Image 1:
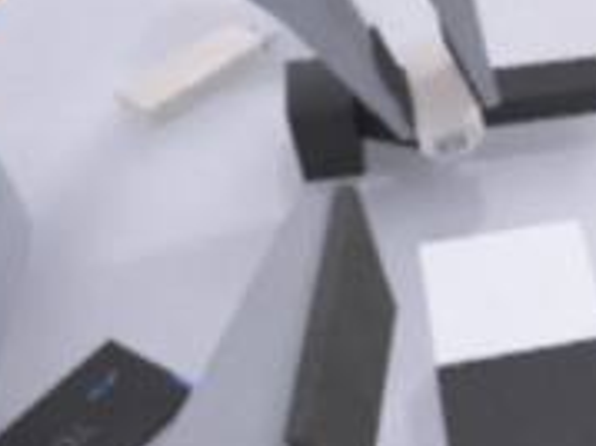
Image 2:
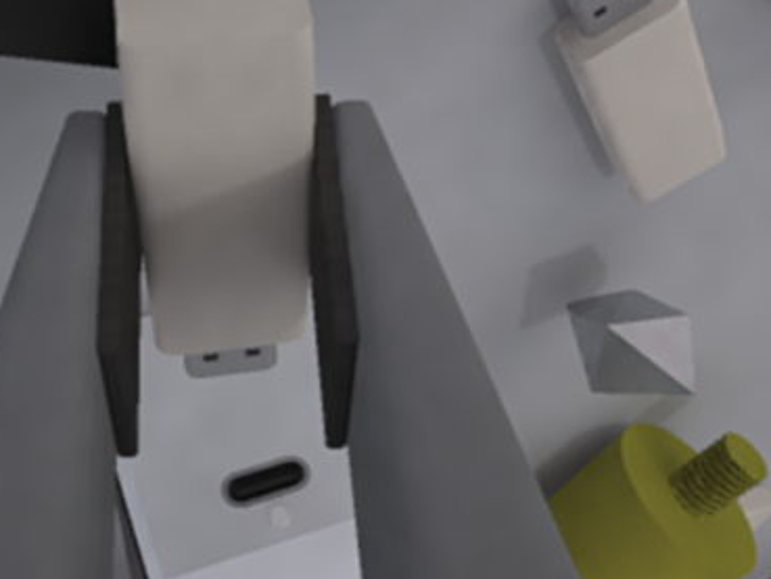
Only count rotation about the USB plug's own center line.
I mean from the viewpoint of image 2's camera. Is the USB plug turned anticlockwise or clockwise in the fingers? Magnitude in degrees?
anticlockwise, 5°
